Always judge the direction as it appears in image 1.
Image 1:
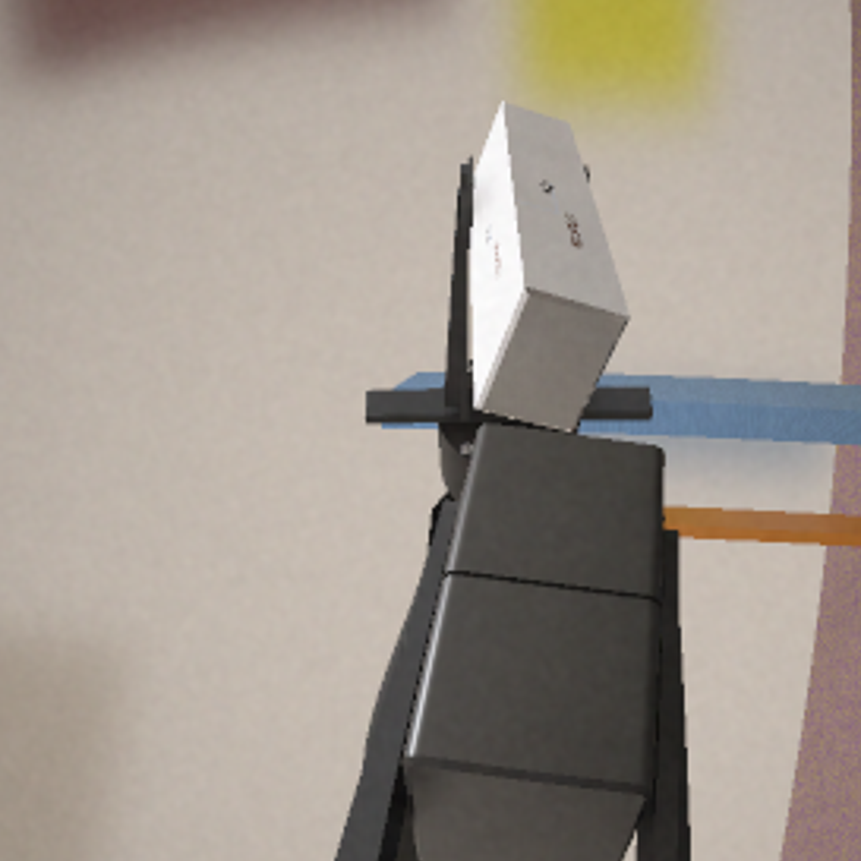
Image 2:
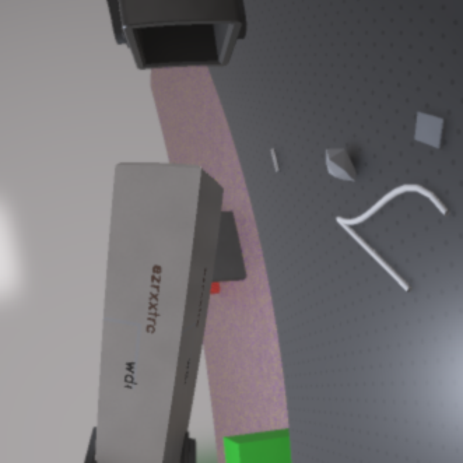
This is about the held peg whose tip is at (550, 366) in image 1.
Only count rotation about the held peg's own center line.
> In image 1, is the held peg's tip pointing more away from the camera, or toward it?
Toward

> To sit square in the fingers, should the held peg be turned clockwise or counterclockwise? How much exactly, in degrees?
Counterclockwise, 18°
